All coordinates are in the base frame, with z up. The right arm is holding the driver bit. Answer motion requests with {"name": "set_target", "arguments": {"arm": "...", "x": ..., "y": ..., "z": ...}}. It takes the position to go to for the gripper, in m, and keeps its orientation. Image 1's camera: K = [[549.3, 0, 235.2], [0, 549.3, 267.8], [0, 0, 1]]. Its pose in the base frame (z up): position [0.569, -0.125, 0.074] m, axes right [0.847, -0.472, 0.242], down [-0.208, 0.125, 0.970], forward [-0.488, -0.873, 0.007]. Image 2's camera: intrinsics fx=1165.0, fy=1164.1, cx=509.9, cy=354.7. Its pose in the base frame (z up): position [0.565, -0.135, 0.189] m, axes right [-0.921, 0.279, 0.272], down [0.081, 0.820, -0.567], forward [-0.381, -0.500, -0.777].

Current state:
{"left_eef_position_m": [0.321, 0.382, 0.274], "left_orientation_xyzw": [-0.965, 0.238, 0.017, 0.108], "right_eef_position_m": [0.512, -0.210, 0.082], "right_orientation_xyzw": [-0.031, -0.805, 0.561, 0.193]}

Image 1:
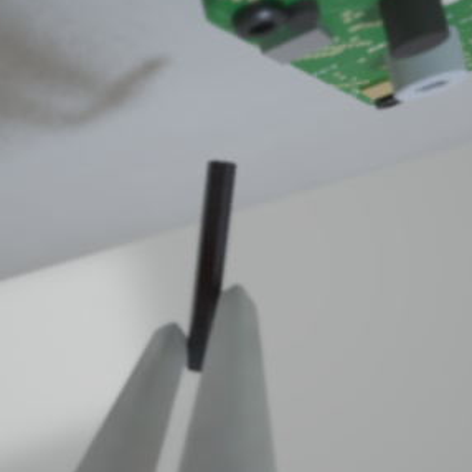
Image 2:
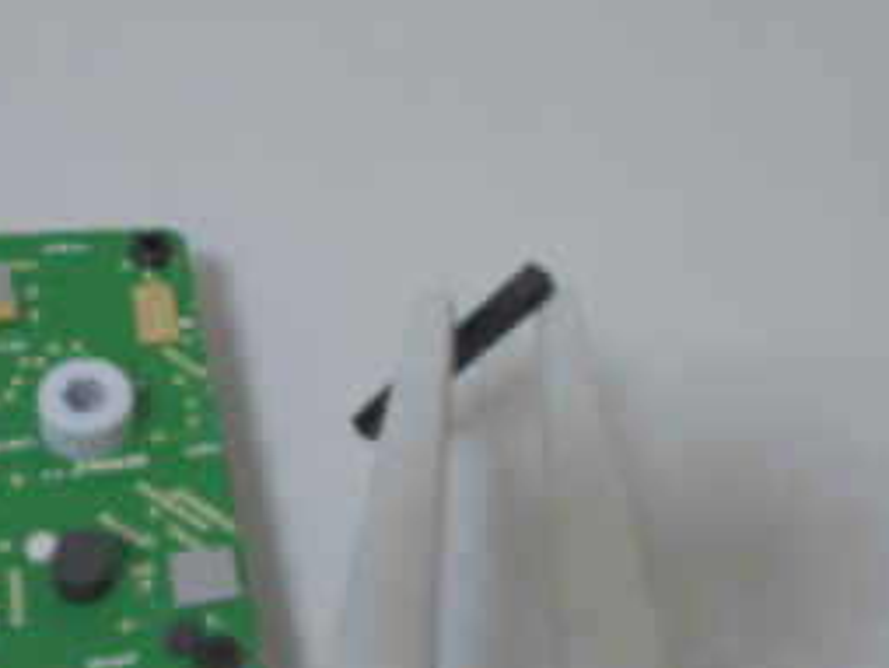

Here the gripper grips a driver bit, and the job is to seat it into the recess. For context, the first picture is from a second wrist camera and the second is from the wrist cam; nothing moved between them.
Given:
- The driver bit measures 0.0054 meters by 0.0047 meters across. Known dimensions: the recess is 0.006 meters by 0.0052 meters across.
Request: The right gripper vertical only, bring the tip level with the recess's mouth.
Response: {"name": "set_target", "arguments": {"arm": "right", "x": 0.512, "y": -0.210, "z": 0.080}}

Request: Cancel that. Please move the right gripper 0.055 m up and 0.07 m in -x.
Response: {"name": "set_target", "arguments": {"arm": "right", "x": 0.442, "y": -0.210, "z": 0.137}}

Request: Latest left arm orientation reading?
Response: [-0.965, 0.238, 0.017, 0.108]
